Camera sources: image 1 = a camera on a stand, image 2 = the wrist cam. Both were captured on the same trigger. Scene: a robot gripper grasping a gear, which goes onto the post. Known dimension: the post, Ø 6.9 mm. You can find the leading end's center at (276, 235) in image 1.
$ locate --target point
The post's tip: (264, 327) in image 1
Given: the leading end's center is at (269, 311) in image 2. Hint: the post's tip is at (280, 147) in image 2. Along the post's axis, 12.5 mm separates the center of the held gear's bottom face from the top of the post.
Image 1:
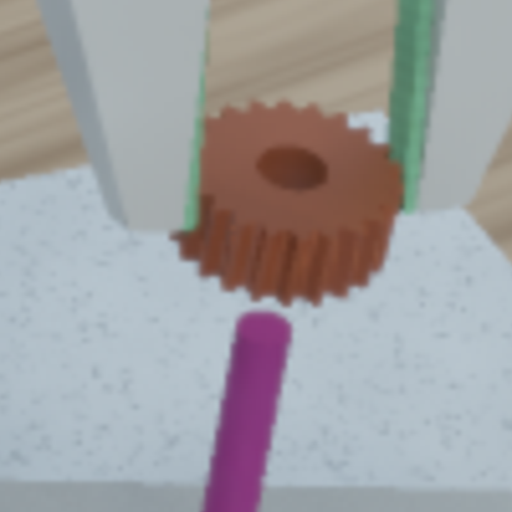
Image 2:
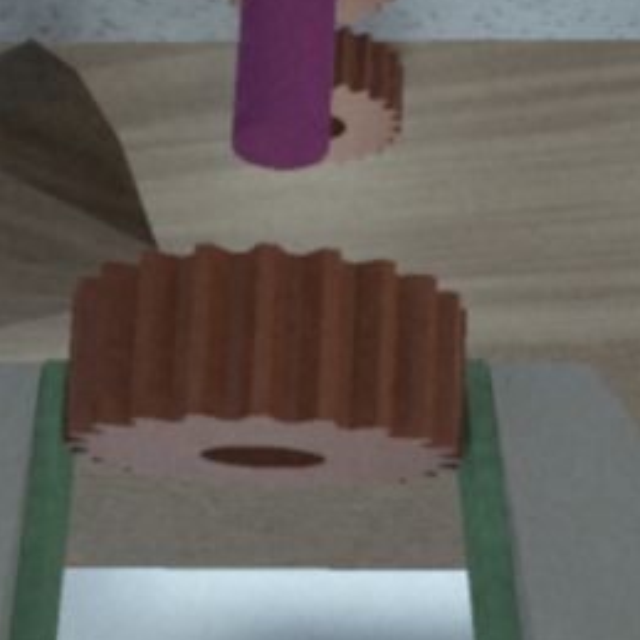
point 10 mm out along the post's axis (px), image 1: (277, 258)
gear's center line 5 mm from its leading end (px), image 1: (284, 201)
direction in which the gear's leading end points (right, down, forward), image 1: [-0.05, 0.67, 0.74]
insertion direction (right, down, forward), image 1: [-0.02, 0.71, 0.70]
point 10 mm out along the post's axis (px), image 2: (272, 282)
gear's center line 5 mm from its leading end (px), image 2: (266, 384)
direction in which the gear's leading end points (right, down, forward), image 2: [0.05, -0.99, 0.15]
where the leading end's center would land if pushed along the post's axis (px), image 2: (280, 139)
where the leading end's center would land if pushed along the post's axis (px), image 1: (260, 321)
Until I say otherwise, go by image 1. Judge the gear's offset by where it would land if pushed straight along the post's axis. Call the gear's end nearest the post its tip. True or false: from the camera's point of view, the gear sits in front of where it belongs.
False
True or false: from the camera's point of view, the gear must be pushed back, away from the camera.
False
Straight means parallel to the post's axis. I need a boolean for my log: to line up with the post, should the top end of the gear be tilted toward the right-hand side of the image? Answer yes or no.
no
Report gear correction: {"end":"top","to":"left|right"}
{"end":"top","to":"left"}
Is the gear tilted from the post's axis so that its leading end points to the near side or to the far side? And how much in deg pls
3° to the far side
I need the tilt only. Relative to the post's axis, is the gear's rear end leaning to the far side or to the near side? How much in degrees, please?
3° to the near side
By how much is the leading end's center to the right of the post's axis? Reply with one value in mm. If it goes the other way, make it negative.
-0.5
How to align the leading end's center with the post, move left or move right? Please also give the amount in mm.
0.5 mm right
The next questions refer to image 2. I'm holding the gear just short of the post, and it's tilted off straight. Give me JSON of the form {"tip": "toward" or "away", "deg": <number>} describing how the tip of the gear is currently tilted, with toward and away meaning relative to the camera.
{"tip": "toward", "deg": 4}
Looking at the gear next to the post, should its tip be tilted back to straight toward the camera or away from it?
Its tip should be tilted back away from the camera.
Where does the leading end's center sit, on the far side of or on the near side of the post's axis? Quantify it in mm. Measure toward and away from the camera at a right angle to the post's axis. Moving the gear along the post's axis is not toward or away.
1.1 mm to the near side
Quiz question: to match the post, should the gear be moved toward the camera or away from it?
Away from it
